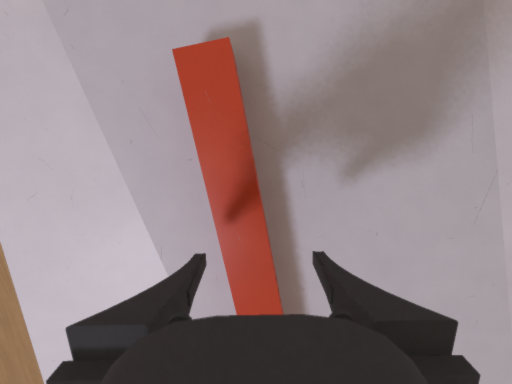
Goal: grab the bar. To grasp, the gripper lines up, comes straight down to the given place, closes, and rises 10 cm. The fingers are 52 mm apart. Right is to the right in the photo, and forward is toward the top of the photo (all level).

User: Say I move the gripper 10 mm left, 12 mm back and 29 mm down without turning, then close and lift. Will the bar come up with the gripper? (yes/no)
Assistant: yes

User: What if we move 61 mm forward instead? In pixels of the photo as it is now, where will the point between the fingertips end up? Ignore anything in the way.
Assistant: (259, 129)

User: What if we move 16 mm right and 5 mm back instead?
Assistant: (292, 267)
